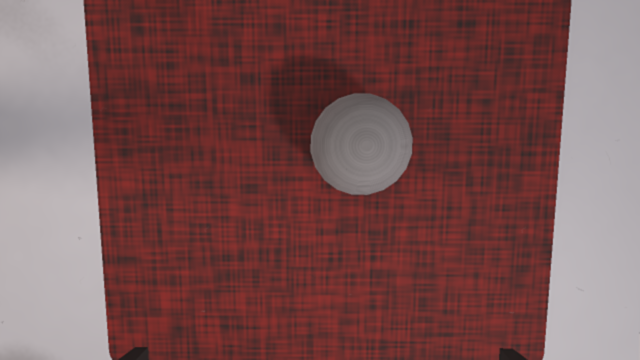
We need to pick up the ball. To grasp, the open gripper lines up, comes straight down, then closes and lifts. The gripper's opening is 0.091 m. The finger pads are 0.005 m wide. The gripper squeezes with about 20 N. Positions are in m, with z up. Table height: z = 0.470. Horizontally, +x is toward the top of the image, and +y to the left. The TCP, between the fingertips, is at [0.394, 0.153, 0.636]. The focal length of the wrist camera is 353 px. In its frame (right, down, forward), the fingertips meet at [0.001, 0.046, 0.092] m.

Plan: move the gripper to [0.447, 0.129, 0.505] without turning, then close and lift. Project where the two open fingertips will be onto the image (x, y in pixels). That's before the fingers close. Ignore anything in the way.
[288, 145] and [437, 145]

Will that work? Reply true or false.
true
